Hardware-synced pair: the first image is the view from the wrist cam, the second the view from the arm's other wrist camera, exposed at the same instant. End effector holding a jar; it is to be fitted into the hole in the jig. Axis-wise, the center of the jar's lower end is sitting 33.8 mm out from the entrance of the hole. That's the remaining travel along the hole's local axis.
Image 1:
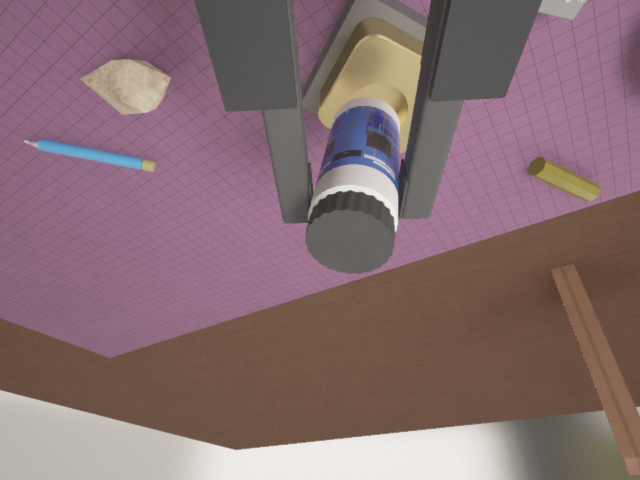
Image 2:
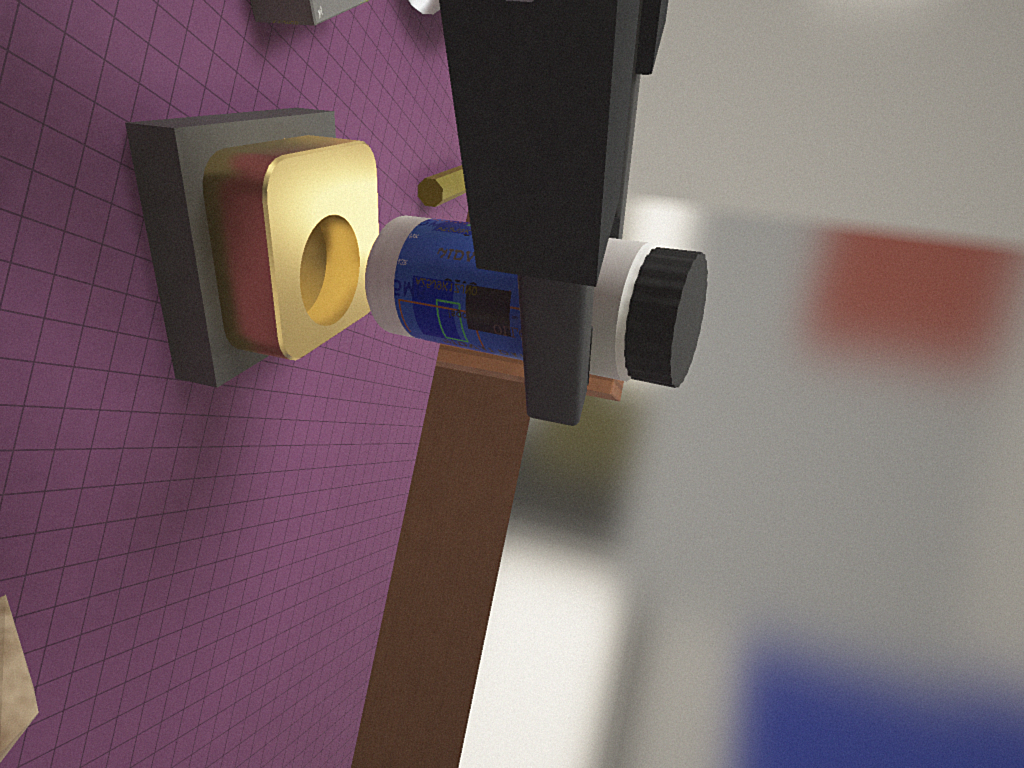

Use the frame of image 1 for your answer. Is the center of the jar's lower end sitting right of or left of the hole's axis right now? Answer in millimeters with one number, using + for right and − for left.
-7
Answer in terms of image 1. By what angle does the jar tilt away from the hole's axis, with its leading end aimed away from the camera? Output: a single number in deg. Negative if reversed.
9
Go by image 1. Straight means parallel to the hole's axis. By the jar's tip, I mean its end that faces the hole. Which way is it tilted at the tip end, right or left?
right
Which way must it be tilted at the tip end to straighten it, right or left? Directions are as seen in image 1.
left
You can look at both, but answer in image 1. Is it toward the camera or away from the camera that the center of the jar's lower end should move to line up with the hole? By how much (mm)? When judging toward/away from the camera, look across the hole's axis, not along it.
Away, 15 mm
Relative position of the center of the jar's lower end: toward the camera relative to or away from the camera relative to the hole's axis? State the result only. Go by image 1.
Toward
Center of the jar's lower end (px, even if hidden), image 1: (366, 127)
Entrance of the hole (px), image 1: (376, 112)
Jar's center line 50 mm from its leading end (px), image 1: (358, 179)
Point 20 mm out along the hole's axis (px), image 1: (378, 131)
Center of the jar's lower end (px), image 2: (398, 275)
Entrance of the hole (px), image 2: (332, 271)
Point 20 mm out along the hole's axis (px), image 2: (381, 279)
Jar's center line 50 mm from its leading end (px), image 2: (536, 297)
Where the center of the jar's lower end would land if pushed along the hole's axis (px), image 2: (308, 260)
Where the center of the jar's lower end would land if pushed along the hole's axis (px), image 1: (363, 93)
